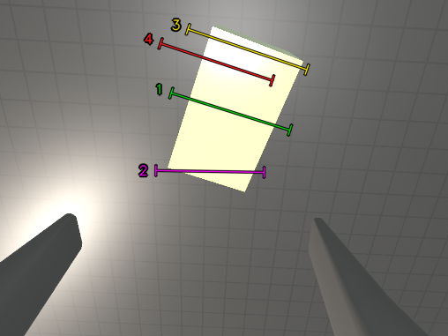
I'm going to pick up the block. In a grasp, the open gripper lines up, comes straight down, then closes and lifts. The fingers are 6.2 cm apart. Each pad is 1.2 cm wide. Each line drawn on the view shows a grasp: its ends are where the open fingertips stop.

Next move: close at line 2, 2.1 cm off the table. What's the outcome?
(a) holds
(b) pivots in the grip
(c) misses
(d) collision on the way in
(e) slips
e
